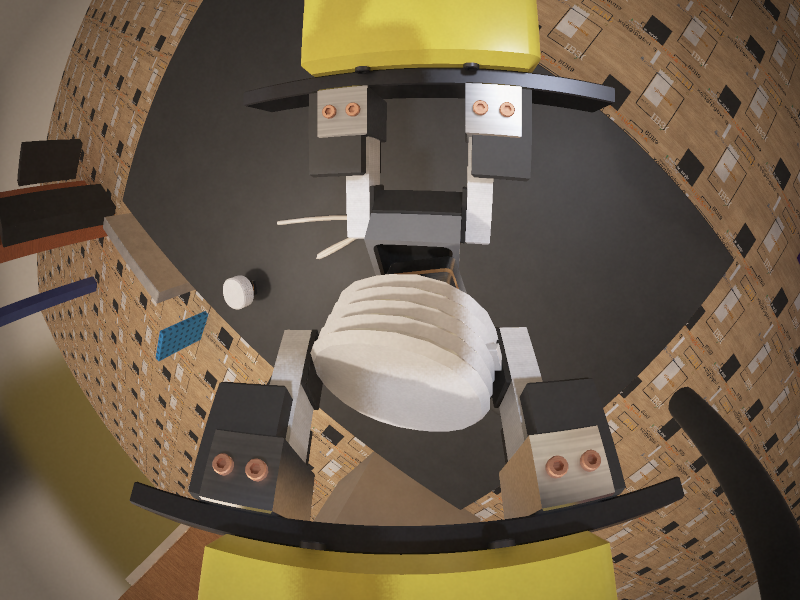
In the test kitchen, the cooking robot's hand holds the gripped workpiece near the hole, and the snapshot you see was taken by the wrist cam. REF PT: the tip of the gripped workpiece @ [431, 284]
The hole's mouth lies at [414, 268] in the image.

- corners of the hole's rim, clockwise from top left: [375, 245], [449, 249], [449, 288], [386, 284]
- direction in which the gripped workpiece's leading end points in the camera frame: [0.28, -0.71, 0.65]
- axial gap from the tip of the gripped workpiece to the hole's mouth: 3 mm
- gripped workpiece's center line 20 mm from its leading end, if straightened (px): [425, 338]
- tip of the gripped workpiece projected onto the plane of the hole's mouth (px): [432, 275]
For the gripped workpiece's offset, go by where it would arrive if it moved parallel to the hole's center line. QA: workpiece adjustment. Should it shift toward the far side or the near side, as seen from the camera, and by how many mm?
Near side, 3 mm
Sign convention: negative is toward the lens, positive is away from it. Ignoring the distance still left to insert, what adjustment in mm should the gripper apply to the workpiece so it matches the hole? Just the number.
-3
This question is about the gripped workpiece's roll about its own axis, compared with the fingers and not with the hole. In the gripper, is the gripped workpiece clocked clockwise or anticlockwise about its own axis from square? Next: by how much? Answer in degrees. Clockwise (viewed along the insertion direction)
anticlockwise, 21°
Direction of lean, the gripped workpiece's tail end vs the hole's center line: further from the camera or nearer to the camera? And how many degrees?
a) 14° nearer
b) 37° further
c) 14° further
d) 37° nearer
a
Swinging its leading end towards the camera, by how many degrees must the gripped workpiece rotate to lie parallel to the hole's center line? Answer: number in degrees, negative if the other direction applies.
14
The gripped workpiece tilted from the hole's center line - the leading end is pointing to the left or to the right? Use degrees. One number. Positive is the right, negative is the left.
8
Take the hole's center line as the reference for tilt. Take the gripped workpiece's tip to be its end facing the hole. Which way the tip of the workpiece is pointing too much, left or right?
It points too much to the right.
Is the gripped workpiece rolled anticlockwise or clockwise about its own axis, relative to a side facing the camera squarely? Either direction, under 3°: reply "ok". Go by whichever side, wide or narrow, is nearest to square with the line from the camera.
anticlockwise
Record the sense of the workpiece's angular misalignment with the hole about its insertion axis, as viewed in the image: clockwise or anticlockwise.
anticlockwise
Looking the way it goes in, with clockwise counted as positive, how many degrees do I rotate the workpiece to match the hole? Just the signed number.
+19
